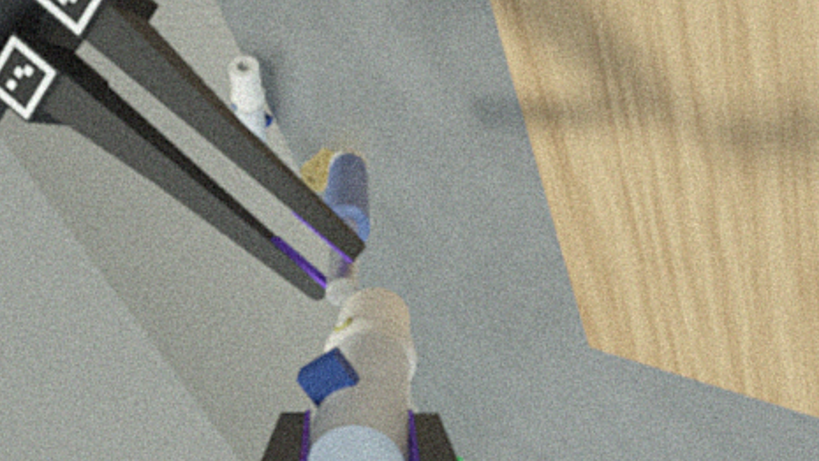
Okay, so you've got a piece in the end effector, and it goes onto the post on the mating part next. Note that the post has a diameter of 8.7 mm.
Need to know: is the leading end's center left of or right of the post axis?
right

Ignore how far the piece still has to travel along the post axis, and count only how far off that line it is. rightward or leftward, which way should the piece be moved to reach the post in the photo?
leftward

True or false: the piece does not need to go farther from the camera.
True

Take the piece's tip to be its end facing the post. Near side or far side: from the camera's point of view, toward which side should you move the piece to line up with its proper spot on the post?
Near side

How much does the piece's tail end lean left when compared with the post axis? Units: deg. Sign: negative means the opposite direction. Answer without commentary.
3.6

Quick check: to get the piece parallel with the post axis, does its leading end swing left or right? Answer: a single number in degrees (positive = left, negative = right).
3.6

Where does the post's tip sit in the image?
(342, 294)

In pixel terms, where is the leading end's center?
(374, 319)

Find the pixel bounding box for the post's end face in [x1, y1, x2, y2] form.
[328, 281, 355, 306]

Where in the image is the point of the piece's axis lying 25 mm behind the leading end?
(369, 358)

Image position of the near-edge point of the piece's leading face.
(375, 286)

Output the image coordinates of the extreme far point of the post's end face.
(342, 306)

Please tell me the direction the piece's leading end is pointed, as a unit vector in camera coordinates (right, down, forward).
[0.14, -0.43, 0.89]

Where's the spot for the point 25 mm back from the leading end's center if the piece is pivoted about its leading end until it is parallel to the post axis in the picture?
(376, 360)

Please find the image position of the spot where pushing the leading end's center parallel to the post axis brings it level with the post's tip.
(374, 315)

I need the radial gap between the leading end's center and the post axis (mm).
11
